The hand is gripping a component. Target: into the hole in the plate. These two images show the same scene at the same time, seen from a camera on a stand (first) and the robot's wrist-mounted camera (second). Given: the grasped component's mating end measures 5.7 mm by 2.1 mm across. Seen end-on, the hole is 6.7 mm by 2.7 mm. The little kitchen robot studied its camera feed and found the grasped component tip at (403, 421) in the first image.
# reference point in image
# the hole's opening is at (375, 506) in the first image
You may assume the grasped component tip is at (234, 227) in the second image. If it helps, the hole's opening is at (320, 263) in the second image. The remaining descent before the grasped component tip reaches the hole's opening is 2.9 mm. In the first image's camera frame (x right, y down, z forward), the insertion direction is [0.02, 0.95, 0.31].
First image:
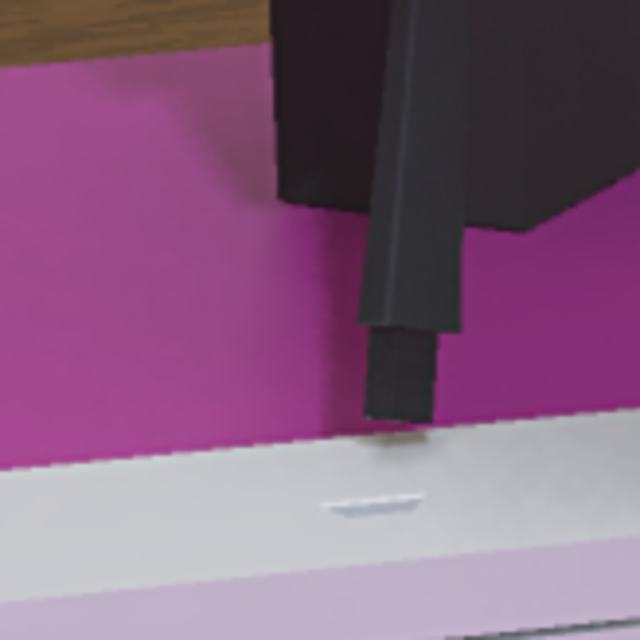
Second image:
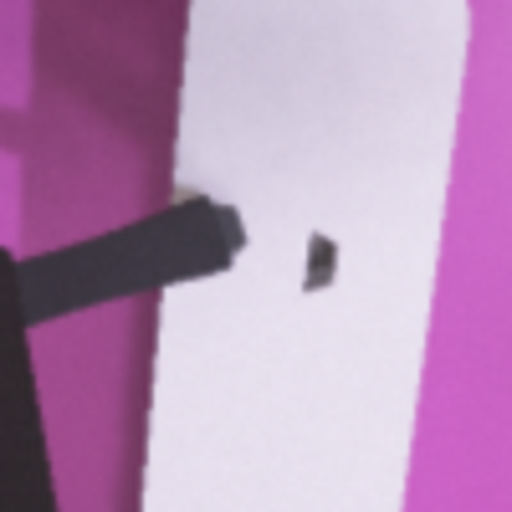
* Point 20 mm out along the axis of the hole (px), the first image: (365, 219)
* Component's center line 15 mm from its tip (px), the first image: (417, 206)
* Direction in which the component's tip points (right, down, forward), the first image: [-0.06, 1.00, -0.06]
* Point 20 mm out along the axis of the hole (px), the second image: (309, 348)
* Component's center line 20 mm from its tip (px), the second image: (140, 256)
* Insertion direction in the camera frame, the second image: [0.29, -0.29, 0.91]
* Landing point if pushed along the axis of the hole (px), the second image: (236, 216)
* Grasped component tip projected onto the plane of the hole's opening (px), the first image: (405, 461)

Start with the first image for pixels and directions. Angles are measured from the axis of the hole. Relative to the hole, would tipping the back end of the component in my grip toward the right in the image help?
No

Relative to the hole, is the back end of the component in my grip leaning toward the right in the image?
Yes

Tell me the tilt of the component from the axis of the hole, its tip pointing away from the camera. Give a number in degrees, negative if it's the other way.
-21

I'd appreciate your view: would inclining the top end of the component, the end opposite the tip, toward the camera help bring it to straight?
Yes

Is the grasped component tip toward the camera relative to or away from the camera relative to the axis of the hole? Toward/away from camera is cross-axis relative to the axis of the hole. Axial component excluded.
Away

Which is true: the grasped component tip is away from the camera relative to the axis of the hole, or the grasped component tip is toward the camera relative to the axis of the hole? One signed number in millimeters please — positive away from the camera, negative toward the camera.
+8.7

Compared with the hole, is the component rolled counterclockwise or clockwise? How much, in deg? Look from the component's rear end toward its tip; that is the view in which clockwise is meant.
30° counterclockwise

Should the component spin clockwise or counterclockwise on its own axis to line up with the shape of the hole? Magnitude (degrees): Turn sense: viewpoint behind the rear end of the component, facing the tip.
30° clockwise

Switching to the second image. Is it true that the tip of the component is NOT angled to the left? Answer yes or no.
yes

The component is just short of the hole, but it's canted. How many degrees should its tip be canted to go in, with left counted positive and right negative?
+20°
